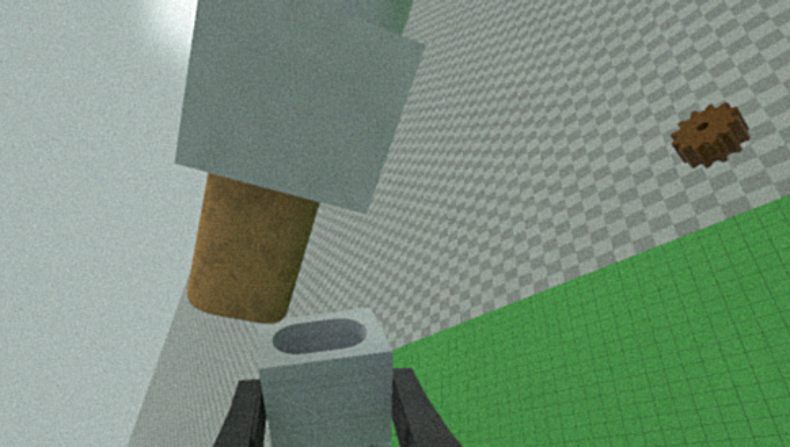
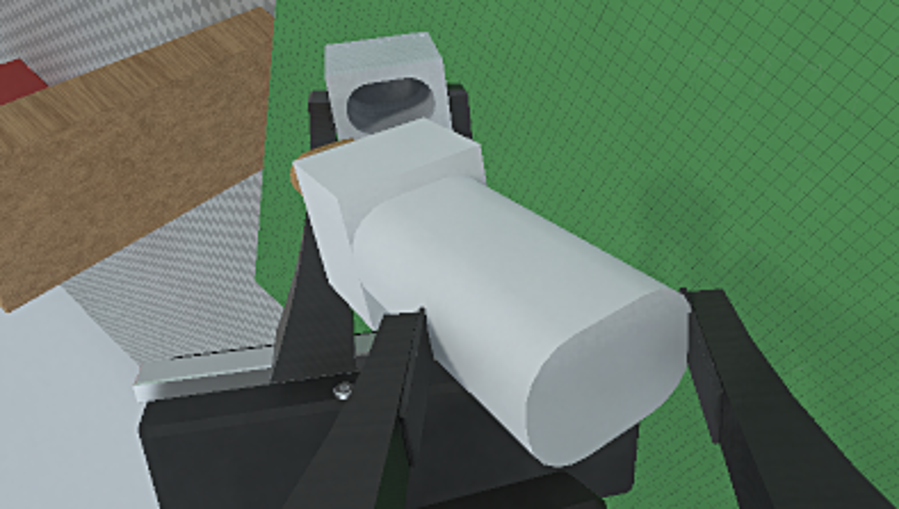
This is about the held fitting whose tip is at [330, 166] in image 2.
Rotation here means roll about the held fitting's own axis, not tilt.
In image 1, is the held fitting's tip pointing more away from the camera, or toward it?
Away

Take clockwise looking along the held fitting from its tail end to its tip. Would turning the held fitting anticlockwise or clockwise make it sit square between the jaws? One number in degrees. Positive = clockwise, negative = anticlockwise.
3

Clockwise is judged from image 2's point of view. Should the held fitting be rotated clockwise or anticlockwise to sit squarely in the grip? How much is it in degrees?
Clockwise, 3°
